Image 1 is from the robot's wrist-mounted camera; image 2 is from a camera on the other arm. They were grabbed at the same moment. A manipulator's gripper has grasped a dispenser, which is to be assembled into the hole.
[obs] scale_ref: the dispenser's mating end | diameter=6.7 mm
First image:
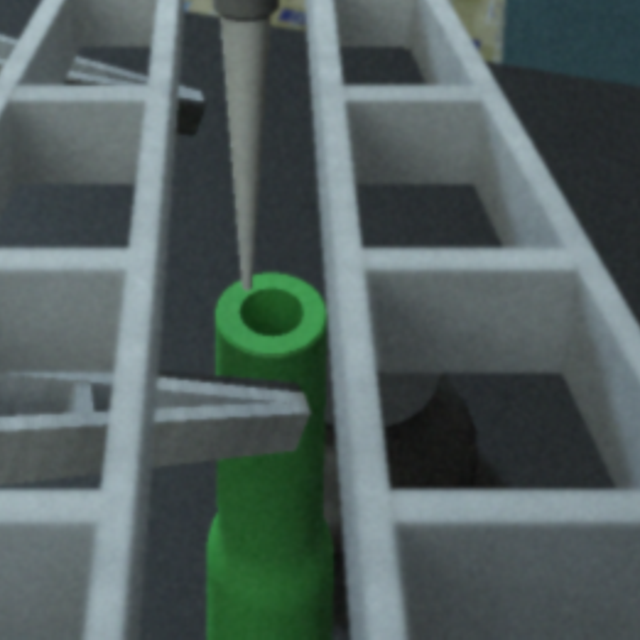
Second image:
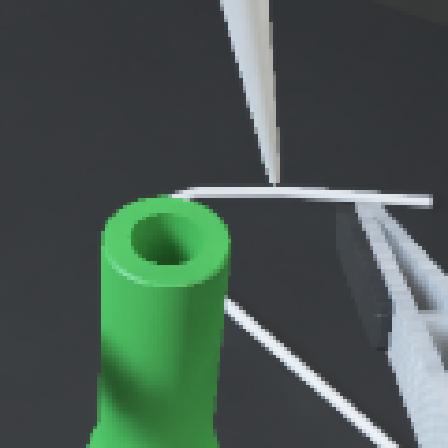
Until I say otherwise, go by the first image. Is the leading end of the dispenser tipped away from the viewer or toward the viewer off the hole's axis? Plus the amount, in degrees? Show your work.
If it were straight, the dispenser would be seen about 48° from end-on
It's seen about 61° from end-on
Its rear end leans 61 - 48 = 13° away from the viewer, so its leading end points toward the viewer
=> Toward, 13 degrees
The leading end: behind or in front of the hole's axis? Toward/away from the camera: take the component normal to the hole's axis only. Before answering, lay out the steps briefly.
The first image: leading end at [247, 287], hole at [271, 311]
The second image: leading end at [275, 180], hole at [167, 238]
Let g be the gap along the axis, d the offset away from the first image's camera, and s the offset to the right in the first image
s ≈ -3.4 mm
In the first image it looks 2.9 mm out along the axis: 0.73 g + 0.68 d + 0.01 s = 2.9
In the second image it looks 12.0 mm across the axis (right is positive): -0.99 d + 0.16 s = 12.0
Solving: g = 15.8 mm, d = -12.7 mm
=> In front
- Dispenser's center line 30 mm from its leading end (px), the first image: [246, 68]
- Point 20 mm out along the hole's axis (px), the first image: [272, 196]
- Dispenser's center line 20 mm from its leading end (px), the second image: [251, 38]
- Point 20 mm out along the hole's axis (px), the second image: [174, 115]
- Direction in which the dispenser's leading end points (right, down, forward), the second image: [0.21, 0.78, 0.59]
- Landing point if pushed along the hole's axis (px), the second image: [263, 274]
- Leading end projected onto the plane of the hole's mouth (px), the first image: [247, 381]
